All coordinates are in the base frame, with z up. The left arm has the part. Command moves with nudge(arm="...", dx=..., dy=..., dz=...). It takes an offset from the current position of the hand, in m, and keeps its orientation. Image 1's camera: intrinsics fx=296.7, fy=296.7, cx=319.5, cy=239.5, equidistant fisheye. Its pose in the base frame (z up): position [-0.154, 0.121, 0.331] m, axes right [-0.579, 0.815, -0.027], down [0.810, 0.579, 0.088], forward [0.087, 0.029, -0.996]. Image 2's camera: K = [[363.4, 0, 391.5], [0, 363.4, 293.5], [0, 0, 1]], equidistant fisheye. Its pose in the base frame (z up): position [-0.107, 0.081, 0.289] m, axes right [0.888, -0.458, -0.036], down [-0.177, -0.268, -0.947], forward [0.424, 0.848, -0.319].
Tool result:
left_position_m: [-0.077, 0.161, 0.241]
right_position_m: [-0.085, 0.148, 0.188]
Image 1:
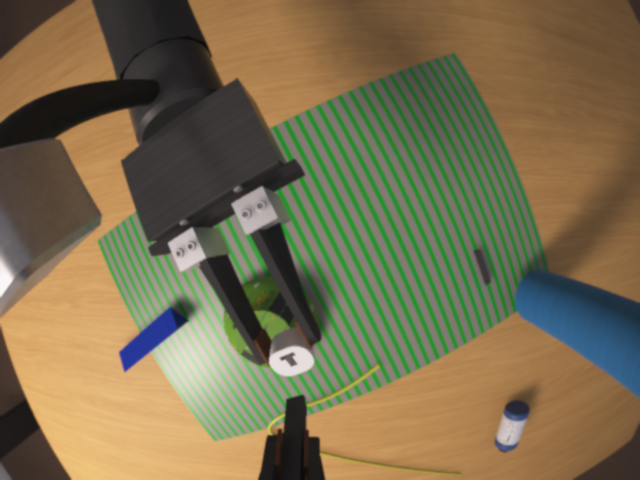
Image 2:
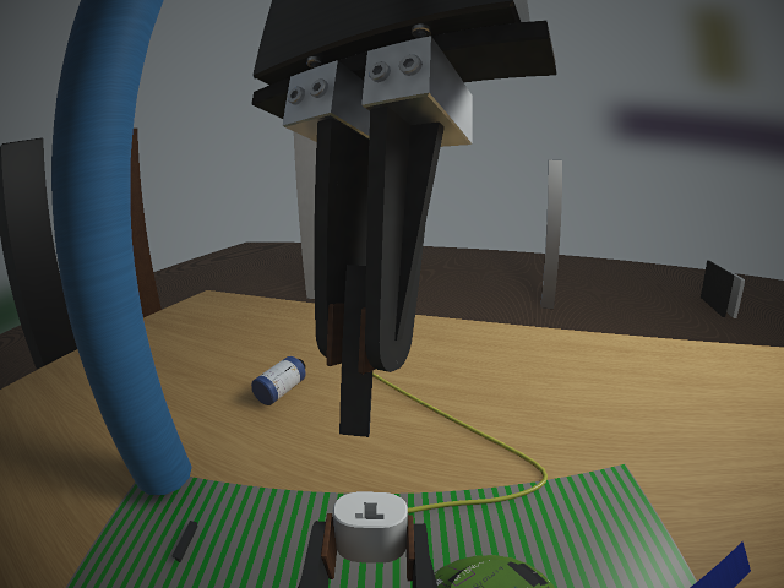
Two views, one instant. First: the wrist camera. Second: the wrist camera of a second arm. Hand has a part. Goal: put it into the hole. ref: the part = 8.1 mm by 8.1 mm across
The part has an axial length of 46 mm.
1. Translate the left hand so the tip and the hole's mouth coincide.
nudge(arm="left", dx=-0.002, dy=-0.009, dz=-0.026)

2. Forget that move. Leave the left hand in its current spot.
nudge(arm="left", dx=0.000, dy=0.000, dz=0.000)
